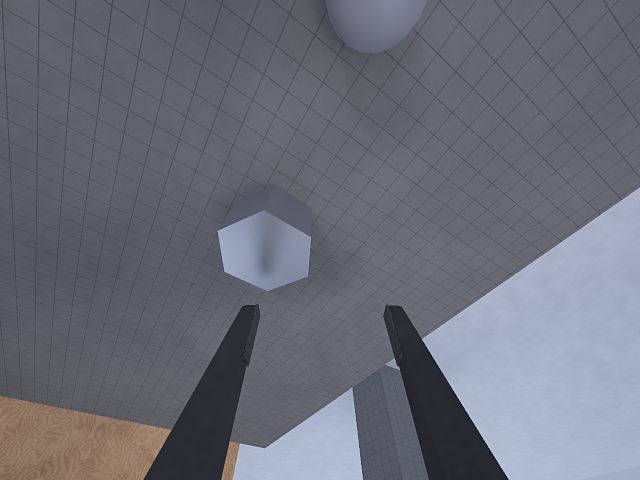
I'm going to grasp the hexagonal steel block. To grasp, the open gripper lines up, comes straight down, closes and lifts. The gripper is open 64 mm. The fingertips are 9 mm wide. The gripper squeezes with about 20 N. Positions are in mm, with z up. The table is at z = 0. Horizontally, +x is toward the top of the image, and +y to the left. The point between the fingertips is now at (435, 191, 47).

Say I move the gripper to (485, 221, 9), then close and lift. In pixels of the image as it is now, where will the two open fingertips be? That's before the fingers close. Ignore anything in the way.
(203, 187) and (325, 189)

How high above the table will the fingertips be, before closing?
9 mm

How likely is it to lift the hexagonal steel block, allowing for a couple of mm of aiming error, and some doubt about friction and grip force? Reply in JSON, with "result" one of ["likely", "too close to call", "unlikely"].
{"result": "unlikely"}

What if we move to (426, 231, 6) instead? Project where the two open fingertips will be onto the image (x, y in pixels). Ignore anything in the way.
(212, 269) and (309, 270)

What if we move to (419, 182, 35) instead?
(282, 310) and (389, 311)
